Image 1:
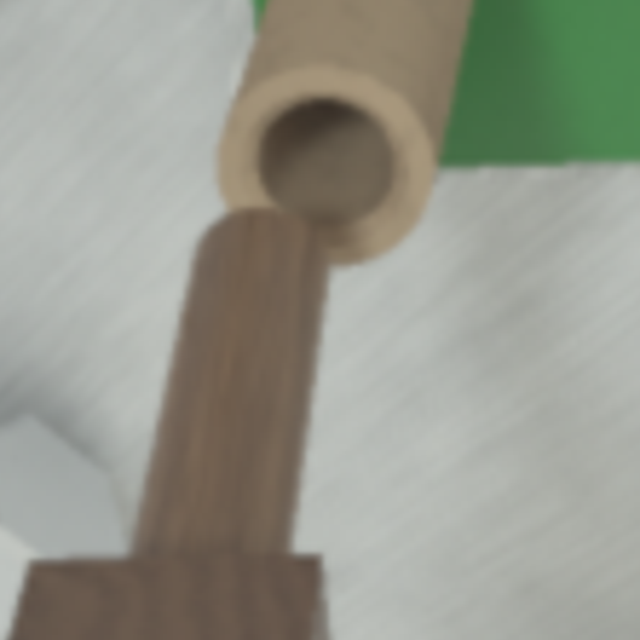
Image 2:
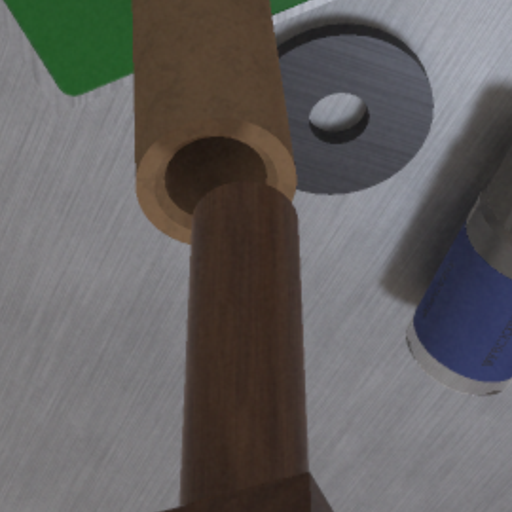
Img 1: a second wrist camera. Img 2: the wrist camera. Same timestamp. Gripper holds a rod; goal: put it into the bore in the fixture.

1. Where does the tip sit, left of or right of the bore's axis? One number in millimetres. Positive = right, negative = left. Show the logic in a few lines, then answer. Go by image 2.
Tip at (245, 216), bore at (216, 185)
Gap along the axis ≈ 11.7 mm
Pushed straight in, it lands at (239, 160)
Its miss has a component of 25.0 px right
Scale that way ≈ 7.51 px/mm
Offset = 25.0 / 7.51 = 3.3 mm
So: +3.3

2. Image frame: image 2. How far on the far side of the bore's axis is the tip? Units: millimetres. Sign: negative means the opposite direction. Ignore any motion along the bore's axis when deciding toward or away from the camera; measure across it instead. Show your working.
Image 2: tip at (245, 216), bore at (216, 185)
Image 1: tip at (262, 260), bore at (323, 172)
Let g be the gap along the axis, d the offset away from image 2's camera, and s the offset to the right in image 2
s ≈ 3.3 mm
In image 2 it looks 4.2 mm out along the axis: 0.61 g + 0.79 d - 0.01 s = 4.2
In image 1 it looks 9.1 mm out along the axis: 0.51 g - 0.86 d - 0.01 s = 9.1
Solving: g = 11.7 mm, d = -3.7 mm
So: -3.7

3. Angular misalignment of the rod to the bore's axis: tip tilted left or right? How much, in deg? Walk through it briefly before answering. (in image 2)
Tip at (245, 216)
30 mm back along its center line: (244, 388)
If it were straight, that would be at (263, 388)
The difference has a component of 18.5 px left
At about 9.03 px/mm, that's 18.5 / 9.03 = 2.0 mm
Its tail end leans asin(2.0 / 30) = 4° that way, so its tip points right
So: right, 4 degrees
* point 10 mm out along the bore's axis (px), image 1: (308, 227)
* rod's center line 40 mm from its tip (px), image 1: (213, 539)
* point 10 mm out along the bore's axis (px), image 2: (220, 233)
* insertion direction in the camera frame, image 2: [-0.07, -0.73, 0.68]
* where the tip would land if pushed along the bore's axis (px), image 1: (282, 195)

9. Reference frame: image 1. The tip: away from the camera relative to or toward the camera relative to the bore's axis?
away

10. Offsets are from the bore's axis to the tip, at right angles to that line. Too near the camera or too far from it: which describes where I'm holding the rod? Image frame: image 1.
Too far from it.
